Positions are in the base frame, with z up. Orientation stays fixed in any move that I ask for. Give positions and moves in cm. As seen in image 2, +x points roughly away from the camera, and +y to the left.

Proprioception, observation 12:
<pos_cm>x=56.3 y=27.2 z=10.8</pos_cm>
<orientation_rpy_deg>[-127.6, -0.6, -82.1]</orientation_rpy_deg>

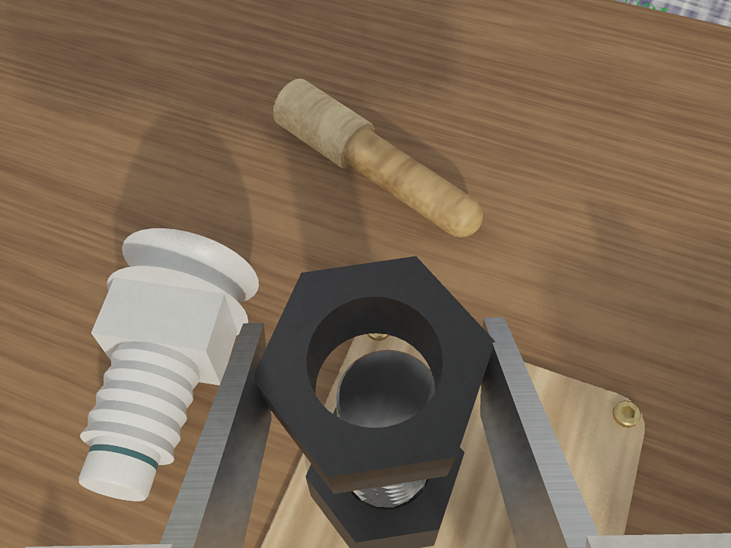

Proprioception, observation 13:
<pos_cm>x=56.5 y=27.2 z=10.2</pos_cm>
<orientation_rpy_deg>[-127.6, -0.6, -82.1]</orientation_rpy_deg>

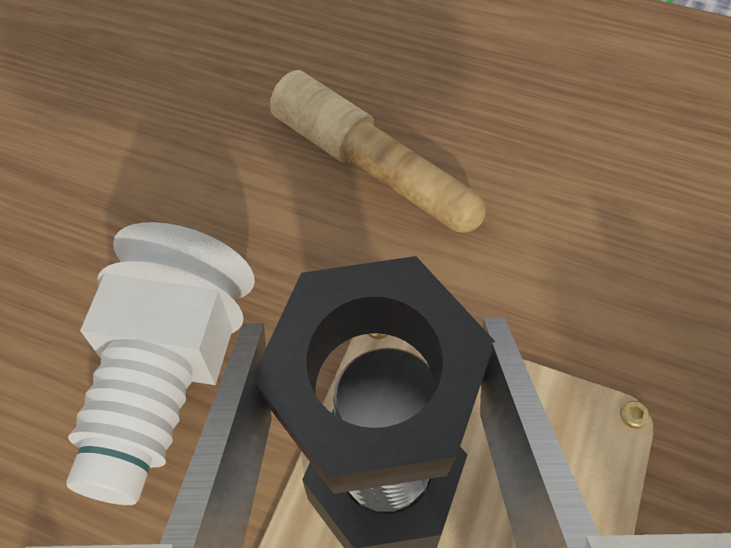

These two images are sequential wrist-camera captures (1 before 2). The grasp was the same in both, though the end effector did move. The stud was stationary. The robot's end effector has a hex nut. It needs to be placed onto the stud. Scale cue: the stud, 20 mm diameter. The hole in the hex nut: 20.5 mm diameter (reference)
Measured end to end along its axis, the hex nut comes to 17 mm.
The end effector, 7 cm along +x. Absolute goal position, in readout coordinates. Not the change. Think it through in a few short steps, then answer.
Now at x=56.5 y=27.2 z=10.2
Move by x=7.0 y=0.0 z=0.0
x: 56.5 + 7.0 = 63.5
y: 27.2 + 0.0 = 27.2
z: 10.2 + 0.0 = 10.2
=> x=63.5 y=27.2 z=10.2
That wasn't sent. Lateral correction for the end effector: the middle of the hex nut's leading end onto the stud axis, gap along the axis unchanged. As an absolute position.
x=56.5 y=27.0 z=10.2
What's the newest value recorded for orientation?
[-127.6, -0.6, -82.1]
